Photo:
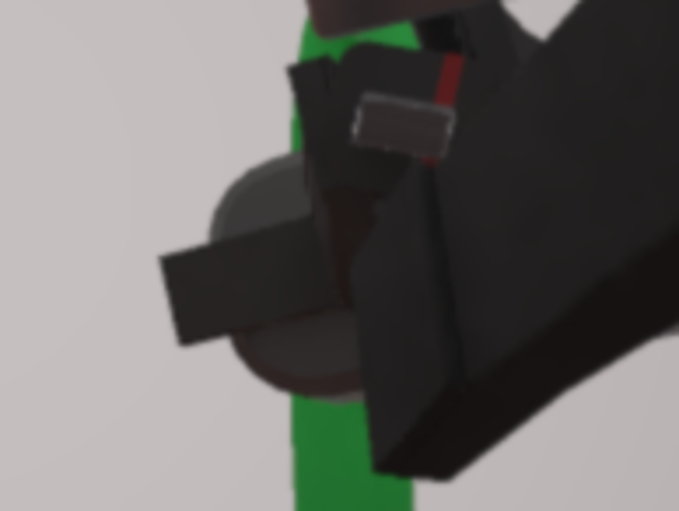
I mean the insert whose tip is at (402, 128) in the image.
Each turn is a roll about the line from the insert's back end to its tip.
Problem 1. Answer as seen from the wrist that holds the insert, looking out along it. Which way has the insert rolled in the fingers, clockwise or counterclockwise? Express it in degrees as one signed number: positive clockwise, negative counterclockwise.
-29
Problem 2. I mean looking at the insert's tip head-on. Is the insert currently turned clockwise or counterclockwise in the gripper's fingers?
Clockwise
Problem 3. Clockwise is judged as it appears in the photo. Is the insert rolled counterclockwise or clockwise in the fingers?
Clockwise
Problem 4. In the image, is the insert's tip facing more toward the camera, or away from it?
Toward
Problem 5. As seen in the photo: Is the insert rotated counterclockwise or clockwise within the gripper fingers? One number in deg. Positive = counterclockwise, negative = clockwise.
-29
